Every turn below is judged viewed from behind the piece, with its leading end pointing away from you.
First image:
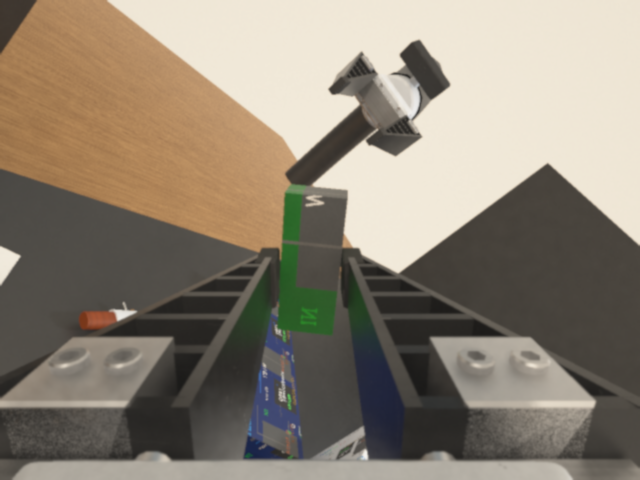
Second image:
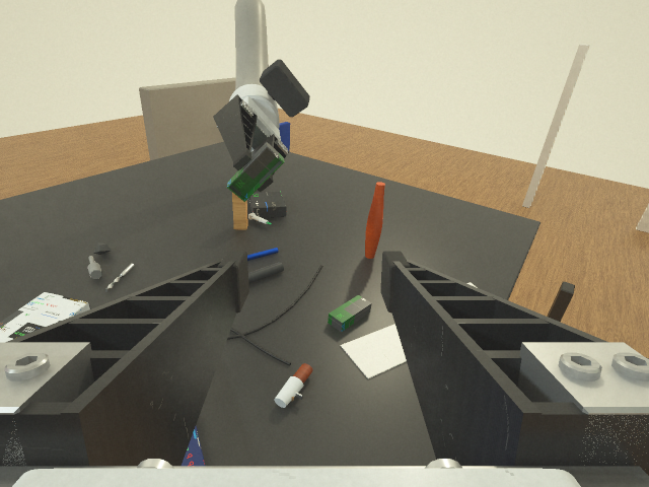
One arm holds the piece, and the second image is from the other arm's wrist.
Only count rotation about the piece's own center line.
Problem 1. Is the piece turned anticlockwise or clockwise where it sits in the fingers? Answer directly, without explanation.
Clockwise
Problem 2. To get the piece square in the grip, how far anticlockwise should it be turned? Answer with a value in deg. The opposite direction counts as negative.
5
